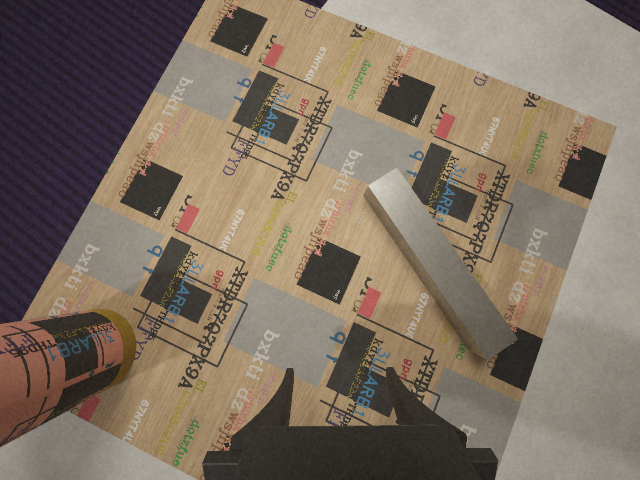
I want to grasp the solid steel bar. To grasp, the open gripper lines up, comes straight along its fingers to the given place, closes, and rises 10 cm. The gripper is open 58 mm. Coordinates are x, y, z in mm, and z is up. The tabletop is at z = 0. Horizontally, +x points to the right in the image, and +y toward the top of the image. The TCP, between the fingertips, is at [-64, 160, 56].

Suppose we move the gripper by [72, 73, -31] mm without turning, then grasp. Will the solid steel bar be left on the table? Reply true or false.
true

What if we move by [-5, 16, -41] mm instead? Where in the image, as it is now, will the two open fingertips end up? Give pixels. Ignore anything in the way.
[293, 334] and [366, 333]

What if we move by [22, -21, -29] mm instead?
[327, 389] and [408, 388]

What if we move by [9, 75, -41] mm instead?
[311, 259] and [382, 258]

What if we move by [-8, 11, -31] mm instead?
[287, 342] and [364, 341]

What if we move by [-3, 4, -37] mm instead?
[295, 350] and [370, 349]

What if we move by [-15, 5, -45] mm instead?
[281, 346] and [353, 345]
